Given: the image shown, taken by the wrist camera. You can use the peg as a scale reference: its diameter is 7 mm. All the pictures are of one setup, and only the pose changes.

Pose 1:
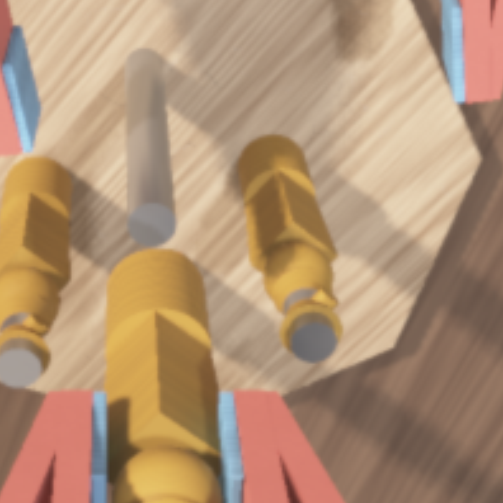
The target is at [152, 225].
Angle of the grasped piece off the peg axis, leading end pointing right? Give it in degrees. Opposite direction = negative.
0
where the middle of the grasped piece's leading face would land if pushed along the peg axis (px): [152, 225]
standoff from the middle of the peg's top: 18.5 mm

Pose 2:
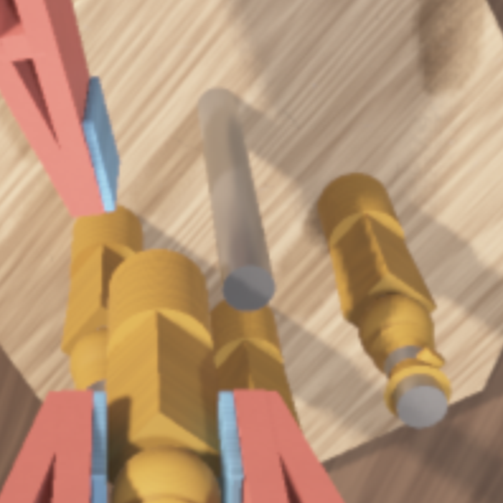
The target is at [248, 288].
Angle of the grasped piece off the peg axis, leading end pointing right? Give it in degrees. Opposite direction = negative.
+1
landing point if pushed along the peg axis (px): [157, 279]
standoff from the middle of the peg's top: 2.9 mm
